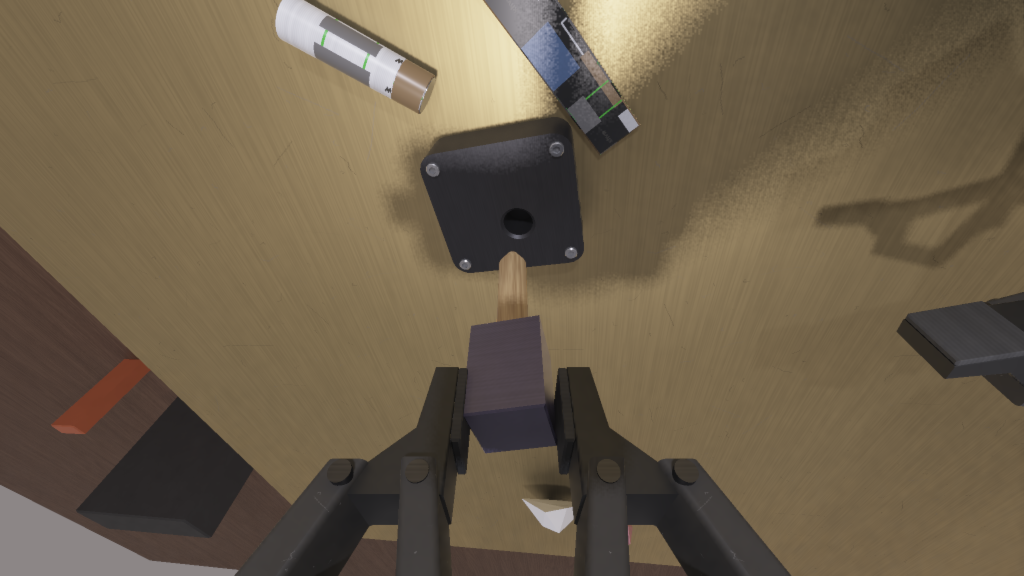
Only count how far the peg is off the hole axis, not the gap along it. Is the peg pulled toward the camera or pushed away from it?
pushed
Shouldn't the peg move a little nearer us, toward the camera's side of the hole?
Yes
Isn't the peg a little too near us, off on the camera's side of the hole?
No
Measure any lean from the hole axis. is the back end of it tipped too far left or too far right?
right
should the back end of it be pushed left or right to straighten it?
left
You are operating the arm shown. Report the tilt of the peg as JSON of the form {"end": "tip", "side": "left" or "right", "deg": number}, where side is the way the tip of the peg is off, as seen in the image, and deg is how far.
{"end": "tip", "side": "left", "deg": 6}
